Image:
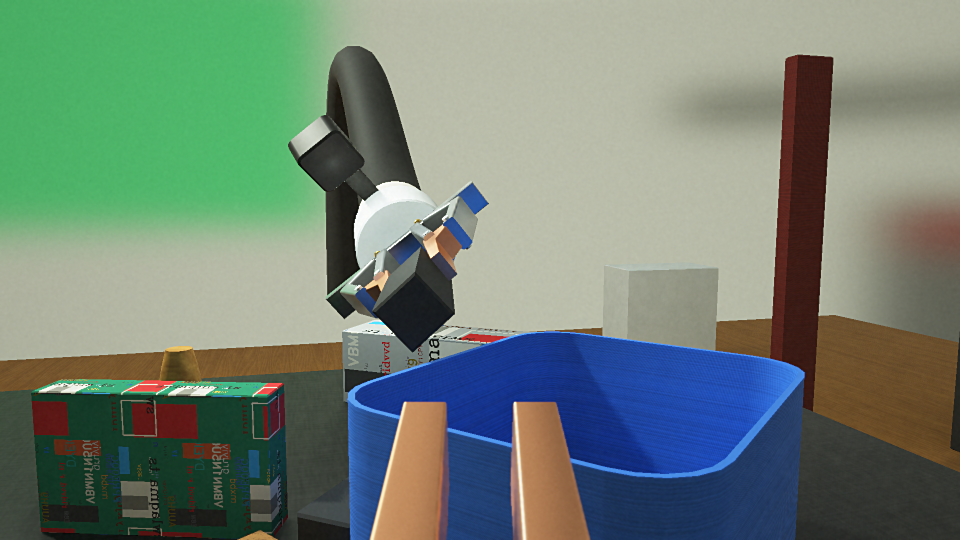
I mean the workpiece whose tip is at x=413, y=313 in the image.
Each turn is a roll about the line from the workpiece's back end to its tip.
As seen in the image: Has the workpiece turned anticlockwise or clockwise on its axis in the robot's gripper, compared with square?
Anticlockwise
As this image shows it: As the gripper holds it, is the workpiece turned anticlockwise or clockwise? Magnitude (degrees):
Anticlockwise, 4°
